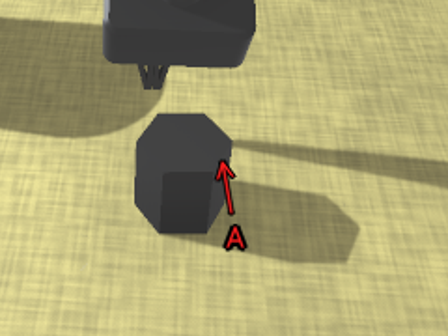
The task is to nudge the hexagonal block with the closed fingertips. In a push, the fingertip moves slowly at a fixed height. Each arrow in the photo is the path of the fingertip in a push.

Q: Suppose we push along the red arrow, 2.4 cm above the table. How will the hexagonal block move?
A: It slides, and turns counterclockwise by about 15° (seen from above).
